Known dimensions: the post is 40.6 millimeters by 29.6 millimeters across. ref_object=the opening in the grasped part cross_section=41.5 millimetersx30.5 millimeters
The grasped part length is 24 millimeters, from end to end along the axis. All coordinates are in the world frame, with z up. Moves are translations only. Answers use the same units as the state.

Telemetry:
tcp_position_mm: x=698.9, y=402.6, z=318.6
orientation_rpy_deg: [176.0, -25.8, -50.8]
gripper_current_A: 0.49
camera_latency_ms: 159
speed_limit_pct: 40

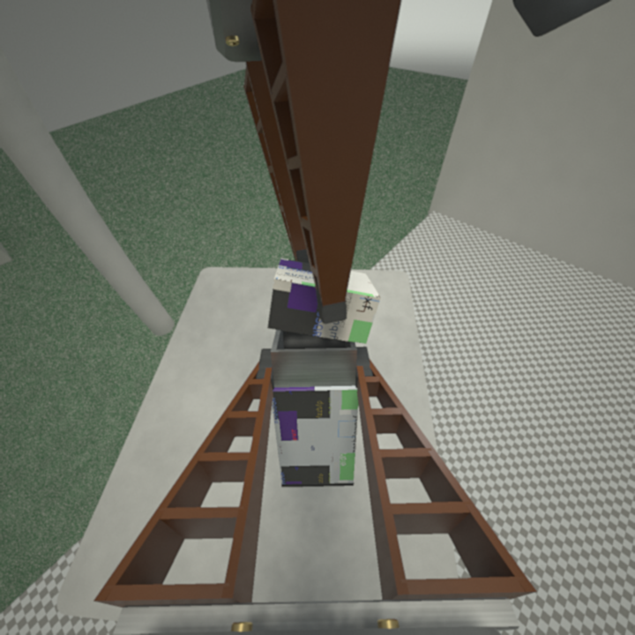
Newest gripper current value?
0.49 A
